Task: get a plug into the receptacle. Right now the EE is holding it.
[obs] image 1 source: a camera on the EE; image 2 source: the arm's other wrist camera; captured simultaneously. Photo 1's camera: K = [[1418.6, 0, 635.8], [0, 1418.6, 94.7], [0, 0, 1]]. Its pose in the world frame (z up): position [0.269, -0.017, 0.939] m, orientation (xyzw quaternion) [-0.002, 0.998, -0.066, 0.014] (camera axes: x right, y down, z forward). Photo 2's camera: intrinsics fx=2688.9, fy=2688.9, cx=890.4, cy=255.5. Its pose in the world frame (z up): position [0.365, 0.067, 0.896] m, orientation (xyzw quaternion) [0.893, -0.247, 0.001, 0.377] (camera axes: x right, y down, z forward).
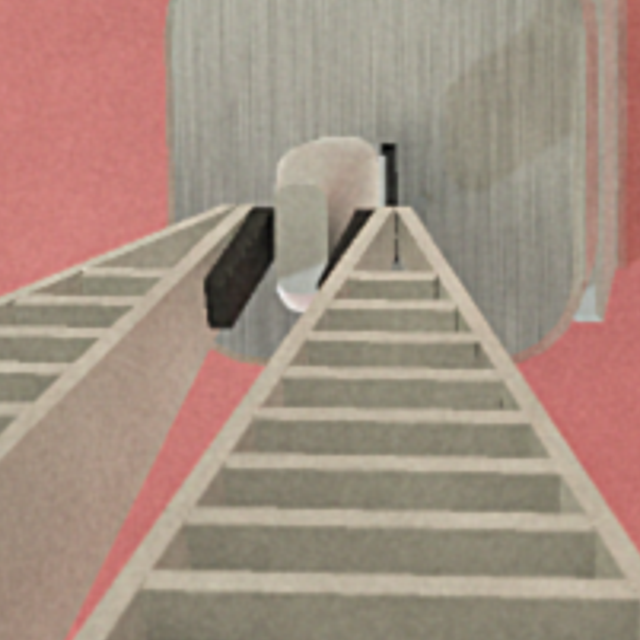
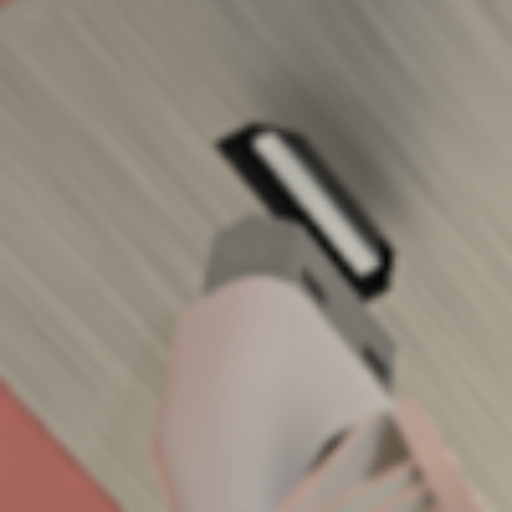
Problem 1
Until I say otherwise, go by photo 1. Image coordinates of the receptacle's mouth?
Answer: [377, 202]

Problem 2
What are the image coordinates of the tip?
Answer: [361, 202]

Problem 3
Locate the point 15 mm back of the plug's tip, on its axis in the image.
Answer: [329, 222]

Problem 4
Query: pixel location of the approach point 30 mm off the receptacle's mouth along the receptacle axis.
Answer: [312, 243]

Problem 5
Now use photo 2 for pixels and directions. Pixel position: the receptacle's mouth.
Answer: [316, 211]

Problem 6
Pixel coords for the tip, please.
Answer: [317, 300]

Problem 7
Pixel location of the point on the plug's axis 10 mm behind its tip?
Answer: [303, 401]

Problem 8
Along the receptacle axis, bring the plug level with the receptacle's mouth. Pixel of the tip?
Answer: [327, 224]

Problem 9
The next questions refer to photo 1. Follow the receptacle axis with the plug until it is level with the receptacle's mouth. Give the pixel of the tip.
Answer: [376, 193]
